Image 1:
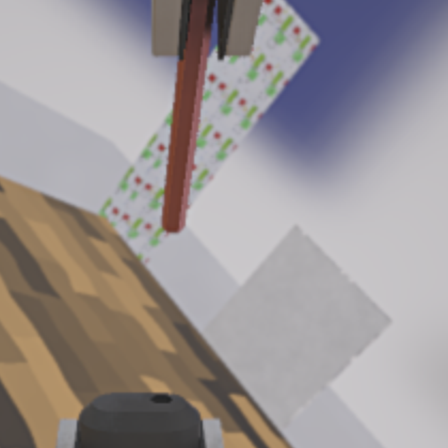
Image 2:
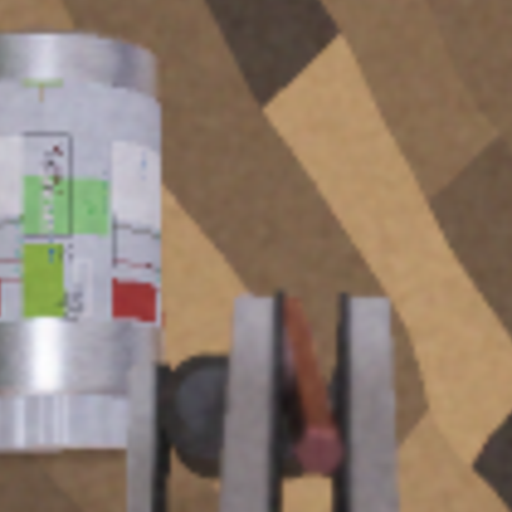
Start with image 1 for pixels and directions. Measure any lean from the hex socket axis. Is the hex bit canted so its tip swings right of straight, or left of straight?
Left

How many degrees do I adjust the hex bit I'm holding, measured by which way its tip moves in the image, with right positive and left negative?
5°

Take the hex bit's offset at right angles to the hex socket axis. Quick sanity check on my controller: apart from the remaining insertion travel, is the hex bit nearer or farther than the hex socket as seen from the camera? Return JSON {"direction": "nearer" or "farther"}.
{"direction": "farther"}

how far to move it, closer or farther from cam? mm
closer, 2.6 mm

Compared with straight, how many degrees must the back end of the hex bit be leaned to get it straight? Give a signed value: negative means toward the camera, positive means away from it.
+26°

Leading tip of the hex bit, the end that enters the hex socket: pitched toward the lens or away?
Away

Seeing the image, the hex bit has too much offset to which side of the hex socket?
The right

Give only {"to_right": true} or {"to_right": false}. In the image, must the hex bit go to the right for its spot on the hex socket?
{"to_right": false}
